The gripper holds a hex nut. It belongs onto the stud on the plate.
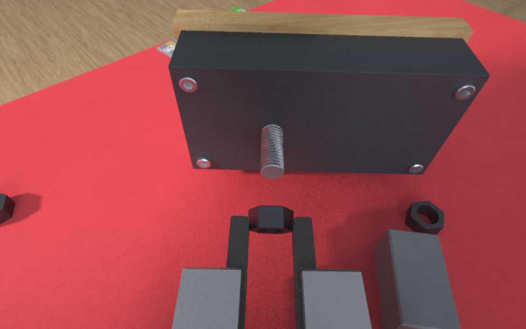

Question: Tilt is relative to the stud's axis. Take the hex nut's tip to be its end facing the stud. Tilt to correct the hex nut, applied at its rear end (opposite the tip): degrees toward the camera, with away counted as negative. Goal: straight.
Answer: 18°
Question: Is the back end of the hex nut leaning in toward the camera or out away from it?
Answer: away
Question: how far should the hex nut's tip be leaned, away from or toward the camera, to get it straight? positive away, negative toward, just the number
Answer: +18°
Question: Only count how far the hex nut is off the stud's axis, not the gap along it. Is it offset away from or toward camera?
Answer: Away
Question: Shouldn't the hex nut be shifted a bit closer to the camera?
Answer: Yes
